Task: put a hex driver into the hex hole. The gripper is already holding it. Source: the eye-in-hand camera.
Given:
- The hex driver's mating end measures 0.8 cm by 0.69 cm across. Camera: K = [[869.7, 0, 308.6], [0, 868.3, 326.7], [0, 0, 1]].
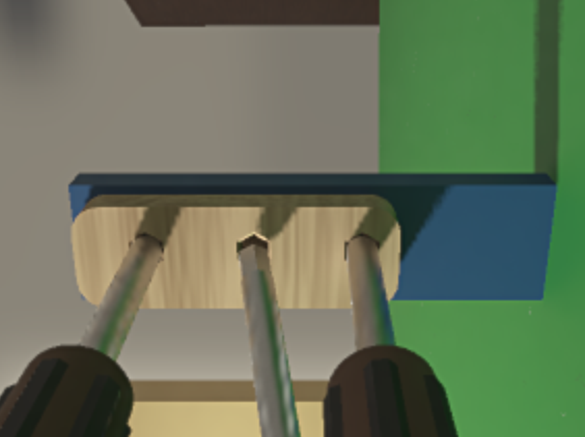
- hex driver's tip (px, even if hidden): [253, 255]
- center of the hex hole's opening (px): [254, 250]
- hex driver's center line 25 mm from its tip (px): [264, 326]
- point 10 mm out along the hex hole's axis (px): [251, 265]
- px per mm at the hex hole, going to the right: 4.0
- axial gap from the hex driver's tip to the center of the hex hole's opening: 3.2 mm
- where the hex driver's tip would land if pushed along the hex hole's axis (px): [253, 250]
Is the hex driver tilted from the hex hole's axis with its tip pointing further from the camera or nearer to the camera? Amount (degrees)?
nearer, 18°
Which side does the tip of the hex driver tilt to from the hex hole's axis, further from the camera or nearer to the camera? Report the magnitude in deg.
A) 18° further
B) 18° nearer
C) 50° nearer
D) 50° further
B
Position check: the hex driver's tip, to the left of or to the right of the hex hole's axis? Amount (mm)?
0.0 mm
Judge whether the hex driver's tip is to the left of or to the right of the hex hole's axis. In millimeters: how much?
0.0 mm
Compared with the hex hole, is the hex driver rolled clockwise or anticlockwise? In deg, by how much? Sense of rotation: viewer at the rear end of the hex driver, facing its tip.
clockwise, 2°
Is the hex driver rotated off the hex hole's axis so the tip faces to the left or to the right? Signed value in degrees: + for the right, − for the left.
-12
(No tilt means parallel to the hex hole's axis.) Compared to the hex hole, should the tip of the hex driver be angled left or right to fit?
Right.
